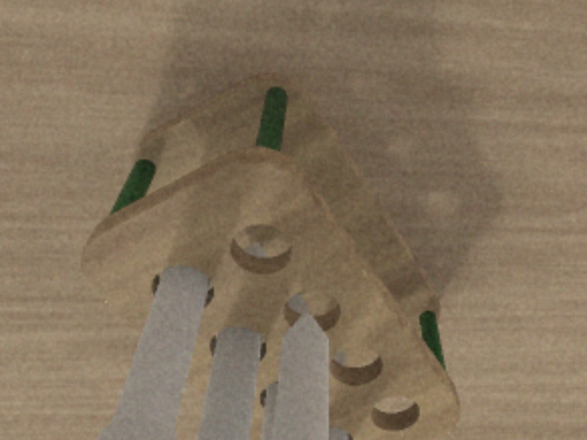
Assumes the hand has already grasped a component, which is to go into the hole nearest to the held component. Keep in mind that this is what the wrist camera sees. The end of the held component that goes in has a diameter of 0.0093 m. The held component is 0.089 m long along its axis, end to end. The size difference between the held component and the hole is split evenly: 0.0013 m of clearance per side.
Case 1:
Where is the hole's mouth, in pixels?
(312, 312)

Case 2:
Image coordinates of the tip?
(306, 317)

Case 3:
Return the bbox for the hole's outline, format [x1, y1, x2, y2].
[283, 290, 340, 333]

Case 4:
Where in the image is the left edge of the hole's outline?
(283, 311)

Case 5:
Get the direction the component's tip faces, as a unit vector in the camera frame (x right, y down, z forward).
[-0.13, -0.56, 0.82]

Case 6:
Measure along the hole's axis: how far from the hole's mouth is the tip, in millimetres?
2.3 mm

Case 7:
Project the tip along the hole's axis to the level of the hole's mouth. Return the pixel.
(307, 310)

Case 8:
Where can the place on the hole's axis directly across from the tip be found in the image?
(312, 319)
